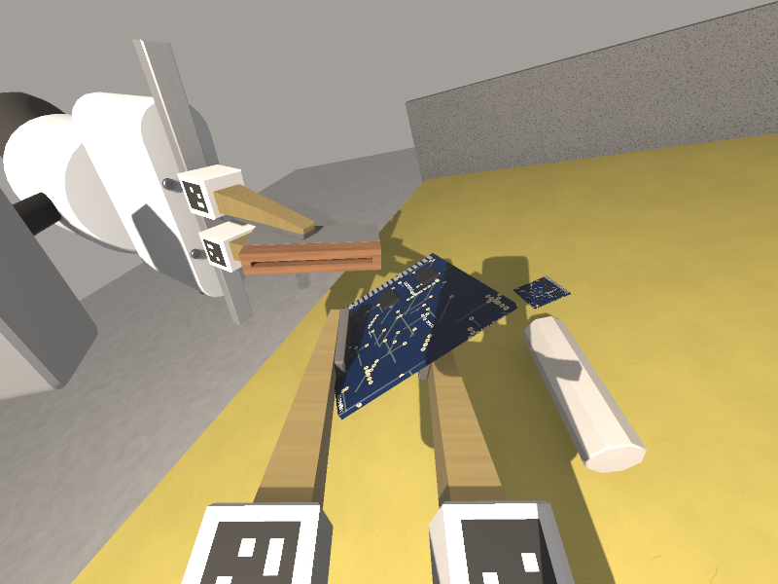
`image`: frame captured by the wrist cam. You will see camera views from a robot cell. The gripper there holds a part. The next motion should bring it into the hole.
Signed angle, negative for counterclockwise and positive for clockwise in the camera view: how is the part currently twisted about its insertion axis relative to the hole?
-27.5°

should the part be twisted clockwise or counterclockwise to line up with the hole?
clockwise

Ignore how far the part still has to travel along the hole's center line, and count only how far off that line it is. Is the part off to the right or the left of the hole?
It's off to the right.

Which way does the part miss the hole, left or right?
right

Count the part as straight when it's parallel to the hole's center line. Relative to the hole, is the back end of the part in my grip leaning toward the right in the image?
Yes

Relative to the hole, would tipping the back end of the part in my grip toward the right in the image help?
No

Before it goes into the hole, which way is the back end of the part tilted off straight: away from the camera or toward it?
The back end is tilted 15.5° toward the camera.

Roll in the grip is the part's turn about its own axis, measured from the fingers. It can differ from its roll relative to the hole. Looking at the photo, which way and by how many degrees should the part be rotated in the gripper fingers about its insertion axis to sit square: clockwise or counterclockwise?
clockwise, 30.4°

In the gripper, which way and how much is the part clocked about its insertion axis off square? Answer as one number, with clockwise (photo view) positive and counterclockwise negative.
-30.4°

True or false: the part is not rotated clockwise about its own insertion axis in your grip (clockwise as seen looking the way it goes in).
True

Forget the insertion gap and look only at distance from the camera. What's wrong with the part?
Too far from the camera.
